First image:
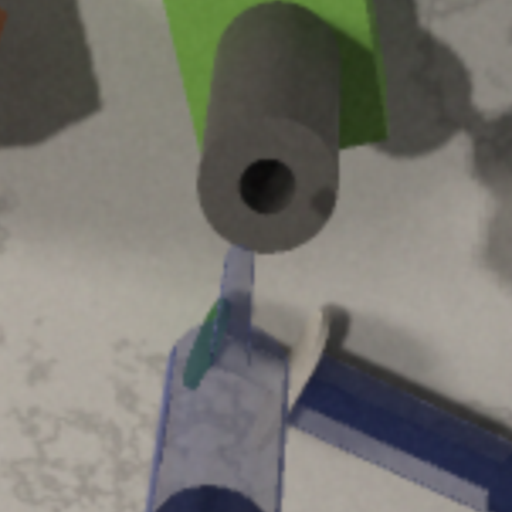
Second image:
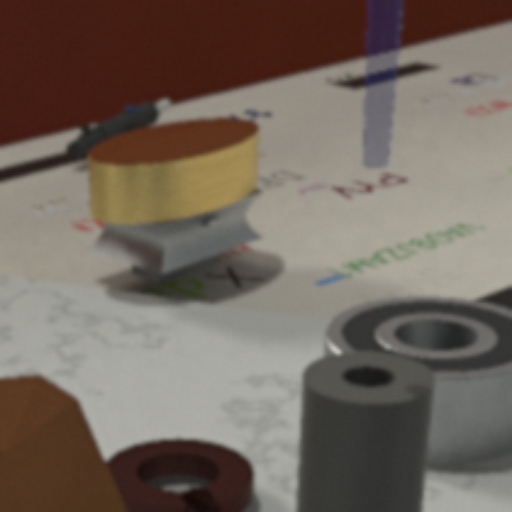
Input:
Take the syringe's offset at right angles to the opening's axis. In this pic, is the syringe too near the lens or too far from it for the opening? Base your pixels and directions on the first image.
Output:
Too near

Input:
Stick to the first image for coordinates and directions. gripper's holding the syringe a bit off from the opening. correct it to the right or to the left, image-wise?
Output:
to the right

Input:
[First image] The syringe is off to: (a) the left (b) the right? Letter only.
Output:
a
